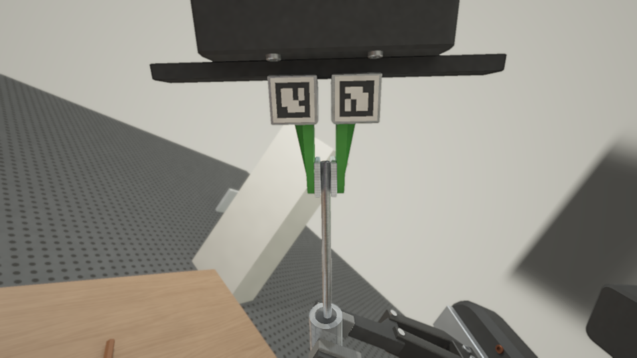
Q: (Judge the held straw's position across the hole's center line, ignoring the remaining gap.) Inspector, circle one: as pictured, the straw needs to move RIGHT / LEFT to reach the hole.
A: Left
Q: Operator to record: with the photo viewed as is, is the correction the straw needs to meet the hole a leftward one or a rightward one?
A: Leftward
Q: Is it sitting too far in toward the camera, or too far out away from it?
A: Too far in toward the camera
